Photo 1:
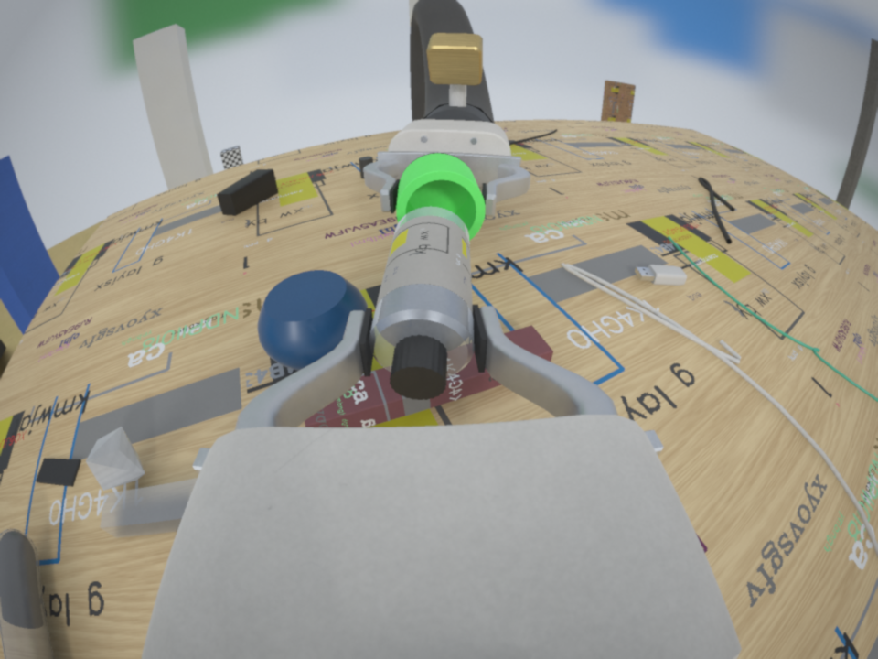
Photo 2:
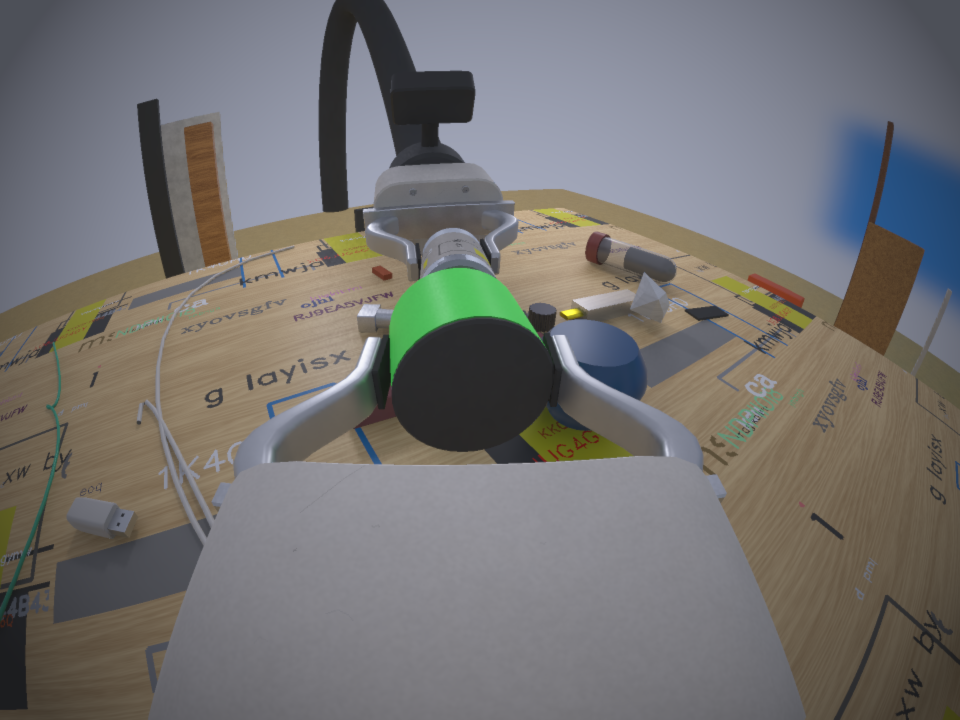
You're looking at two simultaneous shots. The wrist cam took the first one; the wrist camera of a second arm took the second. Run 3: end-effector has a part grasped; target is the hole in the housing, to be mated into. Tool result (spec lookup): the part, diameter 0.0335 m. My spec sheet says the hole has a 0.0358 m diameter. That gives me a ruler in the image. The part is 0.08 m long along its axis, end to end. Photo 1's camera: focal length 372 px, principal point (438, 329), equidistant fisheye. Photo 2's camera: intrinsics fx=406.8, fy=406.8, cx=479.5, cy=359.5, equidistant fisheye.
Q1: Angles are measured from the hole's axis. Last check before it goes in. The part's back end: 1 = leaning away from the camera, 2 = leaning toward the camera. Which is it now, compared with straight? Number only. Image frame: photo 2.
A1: 1

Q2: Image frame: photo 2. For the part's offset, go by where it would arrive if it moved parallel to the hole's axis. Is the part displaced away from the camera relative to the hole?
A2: Yes

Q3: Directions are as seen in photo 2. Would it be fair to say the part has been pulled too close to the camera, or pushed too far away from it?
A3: pushed

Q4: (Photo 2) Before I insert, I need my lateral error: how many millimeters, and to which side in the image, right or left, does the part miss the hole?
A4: 5 mm, right

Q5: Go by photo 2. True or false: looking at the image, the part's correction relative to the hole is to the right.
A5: False

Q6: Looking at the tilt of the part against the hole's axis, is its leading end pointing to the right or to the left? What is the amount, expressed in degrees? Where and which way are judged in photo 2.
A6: 4° left
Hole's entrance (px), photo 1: (441, 213)
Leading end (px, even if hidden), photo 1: (431, 237)
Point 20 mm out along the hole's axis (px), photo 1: (443, 230)
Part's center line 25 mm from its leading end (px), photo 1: (428, 270)
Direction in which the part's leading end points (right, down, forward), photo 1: [0.04, -0.71, 0.70]
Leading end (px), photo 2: (460, 300)
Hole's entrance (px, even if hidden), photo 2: (455, 329)
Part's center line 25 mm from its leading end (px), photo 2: (456, 281)
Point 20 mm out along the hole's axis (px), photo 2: (447, 304)
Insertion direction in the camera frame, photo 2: [0.20, 0.54, -0.81]
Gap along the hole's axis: 25 mm
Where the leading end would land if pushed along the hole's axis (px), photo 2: (471, 330)
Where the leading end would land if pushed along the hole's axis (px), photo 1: (429, 215)

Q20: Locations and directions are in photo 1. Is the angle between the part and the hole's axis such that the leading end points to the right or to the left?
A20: Right
